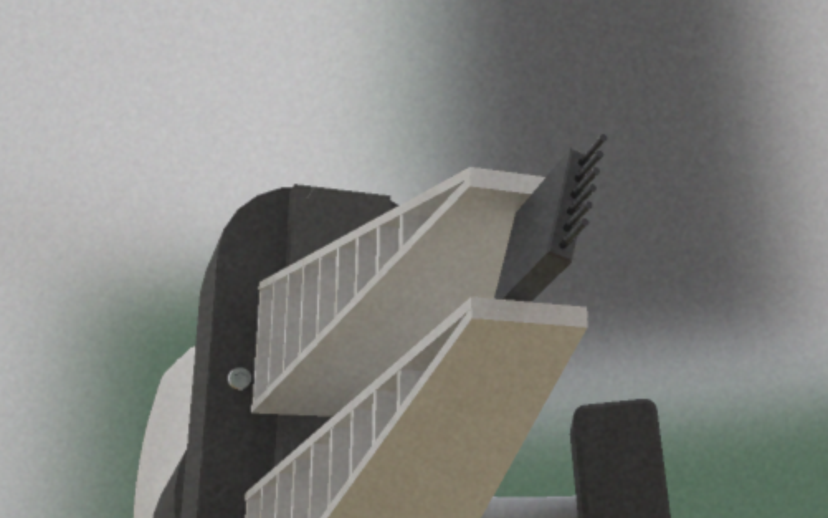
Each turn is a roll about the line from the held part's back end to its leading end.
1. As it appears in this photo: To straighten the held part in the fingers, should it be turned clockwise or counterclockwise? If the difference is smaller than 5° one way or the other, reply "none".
counterclockwise
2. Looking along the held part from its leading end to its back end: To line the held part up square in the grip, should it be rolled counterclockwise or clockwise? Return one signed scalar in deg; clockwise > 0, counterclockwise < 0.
-15
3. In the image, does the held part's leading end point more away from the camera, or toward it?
toward
